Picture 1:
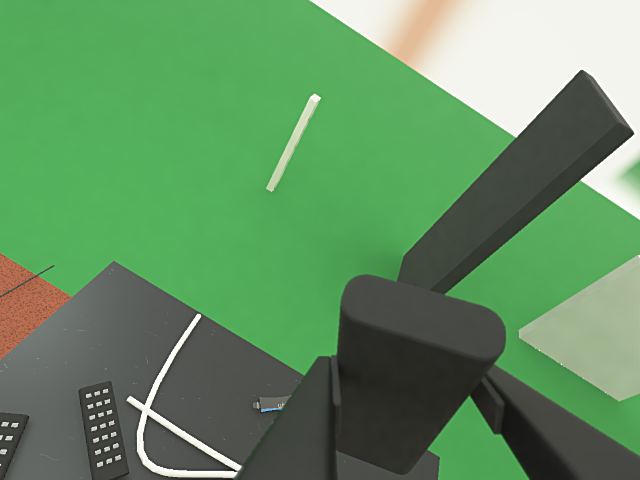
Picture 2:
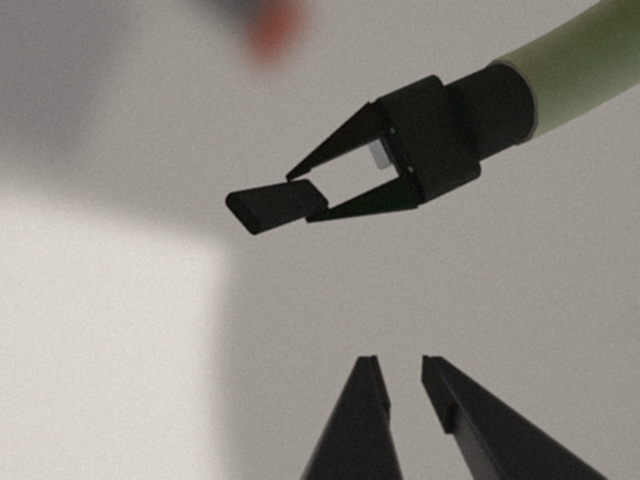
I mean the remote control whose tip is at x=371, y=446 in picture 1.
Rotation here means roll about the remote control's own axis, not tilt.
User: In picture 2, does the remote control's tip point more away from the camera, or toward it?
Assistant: Toward
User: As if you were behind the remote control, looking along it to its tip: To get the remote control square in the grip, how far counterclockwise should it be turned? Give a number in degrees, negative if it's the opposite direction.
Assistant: 19
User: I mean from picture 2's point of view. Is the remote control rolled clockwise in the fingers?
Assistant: No
